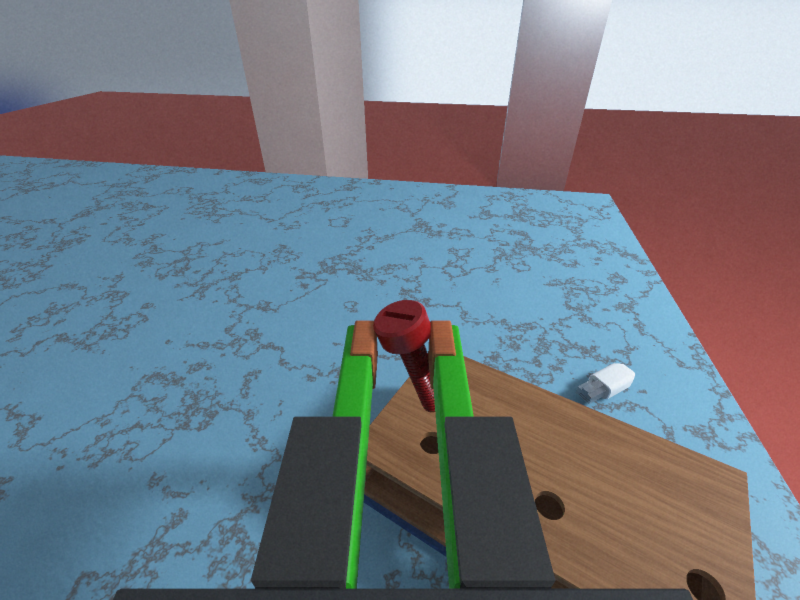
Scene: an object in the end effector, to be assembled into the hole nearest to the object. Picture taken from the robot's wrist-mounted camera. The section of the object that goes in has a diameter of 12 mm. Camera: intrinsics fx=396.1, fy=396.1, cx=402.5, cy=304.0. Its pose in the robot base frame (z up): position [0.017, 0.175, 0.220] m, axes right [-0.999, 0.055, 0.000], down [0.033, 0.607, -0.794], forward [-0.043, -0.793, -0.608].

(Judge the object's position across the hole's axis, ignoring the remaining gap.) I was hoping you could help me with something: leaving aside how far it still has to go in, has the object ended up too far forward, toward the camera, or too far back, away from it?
back
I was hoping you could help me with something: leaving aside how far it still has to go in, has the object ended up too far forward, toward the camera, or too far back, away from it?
back
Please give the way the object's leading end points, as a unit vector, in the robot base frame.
[-0.30, 0.02, -0.95]
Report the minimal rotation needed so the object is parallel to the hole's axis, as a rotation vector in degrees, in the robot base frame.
[-1, -17, 0]
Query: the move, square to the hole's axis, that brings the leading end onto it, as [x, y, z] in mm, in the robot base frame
[0.6, 7.4, 0.0]
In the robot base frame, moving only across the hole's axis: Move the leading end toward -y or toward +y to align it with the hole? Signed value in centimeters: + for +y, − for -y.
0.74
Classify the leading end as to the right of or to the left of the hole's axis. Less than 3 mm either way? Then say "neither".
neither
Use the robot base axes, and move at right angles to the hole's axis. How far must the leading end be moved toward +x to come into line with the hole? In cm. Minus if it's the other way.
0.06
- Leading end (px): (434, 403)
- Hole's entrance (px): (432, 442)
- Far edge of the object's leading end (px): (434, 393)
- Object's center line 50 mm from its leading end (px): (403, 329)
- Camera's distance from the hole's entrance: 21.5 cm
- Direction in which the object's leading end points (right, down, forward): [0.30, 0.76, 0.58]
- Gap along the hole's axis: 2.22 cm
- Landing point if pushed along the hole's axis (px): (432, 430)
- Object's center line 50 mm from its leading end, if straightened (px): (439, 325)
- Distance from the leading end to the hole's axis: 0.74 cm
